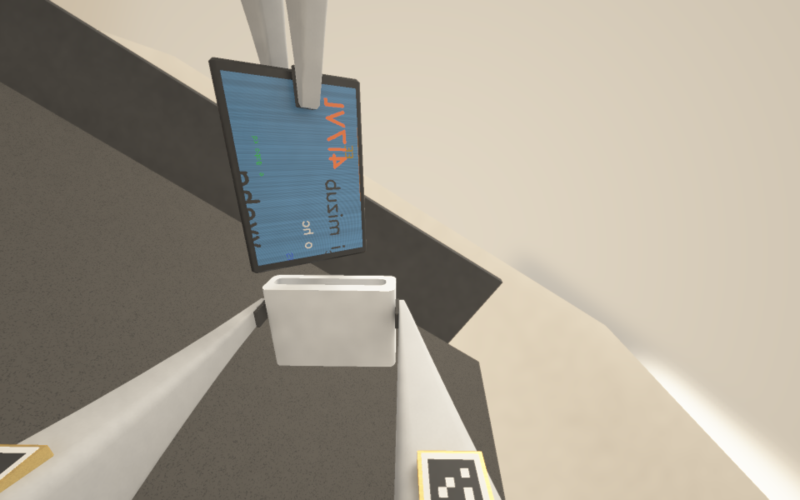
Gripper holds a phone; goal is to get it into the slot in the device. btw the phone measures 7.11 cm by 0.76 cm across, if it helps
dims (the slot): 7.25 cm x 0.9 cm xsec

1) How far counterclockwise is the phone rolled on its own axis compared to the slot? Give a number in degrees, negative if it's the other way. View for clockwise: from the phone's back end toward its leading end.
32

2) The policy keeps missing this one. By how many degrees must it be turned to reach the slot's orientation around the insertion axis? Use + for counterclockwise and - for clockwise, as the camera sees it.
-32°

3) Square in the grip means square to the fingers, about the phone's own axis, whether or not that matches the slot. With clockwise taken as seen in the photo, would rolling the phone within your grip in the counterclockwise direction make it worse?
No

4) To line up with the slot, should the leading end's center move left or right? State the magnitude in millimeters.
right, 8.4 mm

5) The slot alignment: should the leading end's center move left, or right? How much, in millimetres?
right, 8.4 mm

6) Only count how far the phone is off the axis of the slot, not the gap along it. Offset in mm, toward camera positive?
-5.4 mm

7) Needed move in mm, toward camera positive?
5.4 mm
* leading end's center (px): (314,260)
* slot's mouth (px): (330,281)
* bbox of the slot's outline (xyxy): [274, 277, 385, 285]
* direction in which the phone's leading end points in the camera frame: [-0.01, 0.94, 0.35]
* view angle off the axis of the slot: 64°

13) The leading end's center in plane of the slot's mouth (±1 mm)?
no
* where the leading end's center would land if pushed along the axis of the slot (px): (316,279)
